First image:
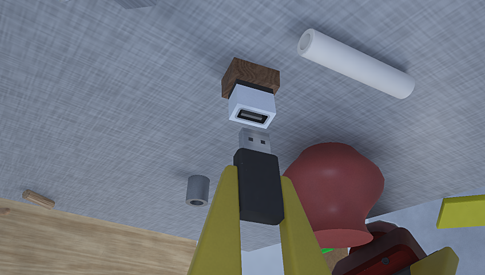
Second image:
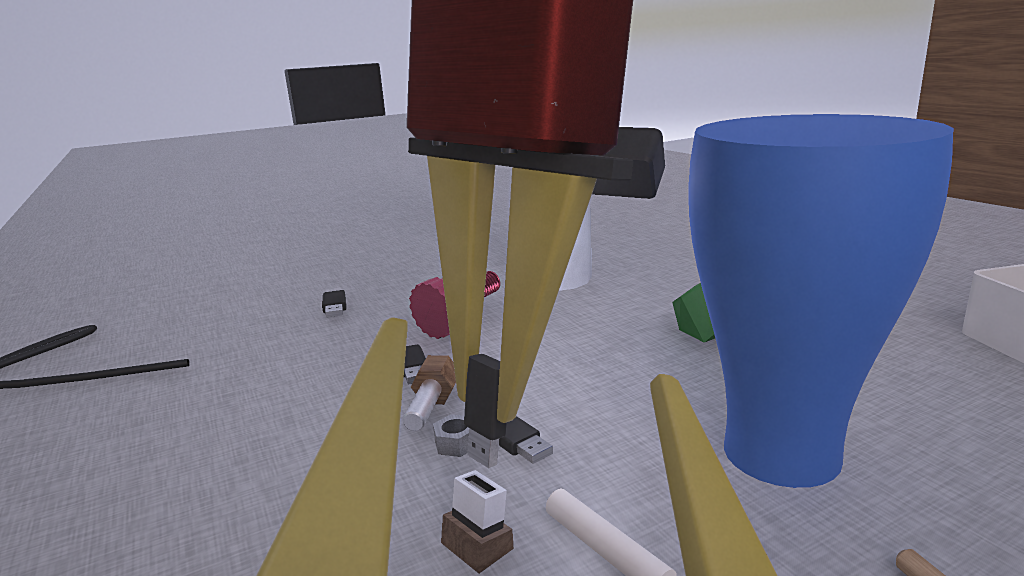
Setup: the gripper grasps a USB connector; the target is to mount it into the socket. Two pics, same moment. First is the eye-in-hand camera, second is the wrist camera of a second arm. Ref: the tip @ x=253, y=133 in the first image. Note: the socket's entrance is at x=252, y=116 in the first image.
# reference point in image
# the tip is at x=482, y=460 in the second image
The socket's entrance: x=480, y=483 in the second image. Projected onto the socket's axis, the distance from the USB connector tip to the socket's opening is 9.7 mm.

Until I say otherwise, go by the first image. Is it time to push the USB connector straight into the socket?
Yes. It's lined up and straight, so guide it straight in.
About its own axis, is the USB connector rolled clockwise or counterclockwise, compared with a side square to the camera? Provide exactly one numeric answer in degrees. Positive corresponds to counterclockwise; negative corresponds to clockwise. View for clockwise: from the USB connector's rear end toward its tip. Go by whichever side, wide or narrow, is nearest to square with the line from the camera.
-26.2
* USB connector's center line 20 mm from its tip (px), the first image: x=256, y=173
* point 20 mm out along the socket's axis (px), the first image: x=255, y=153
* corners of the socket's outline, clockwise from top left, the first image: x=240, y=108, x=268, y=116, x=263, y=123, x=236, y=117
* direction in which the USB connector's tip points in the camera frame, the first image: [-0.04, -0.76, 0.65]
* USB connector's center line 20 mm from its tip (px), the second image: x=485, y=409
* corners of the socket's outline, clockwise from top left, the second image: x=463, y=478, x=474, y=474, x=496, y=489, x=486, y=493
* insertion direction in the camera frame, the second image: [-0.08, 0.97, 0.23]
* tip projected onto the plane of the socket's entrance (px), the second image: x=480, y=484
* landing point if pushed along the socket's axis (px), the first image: x=252, y=116
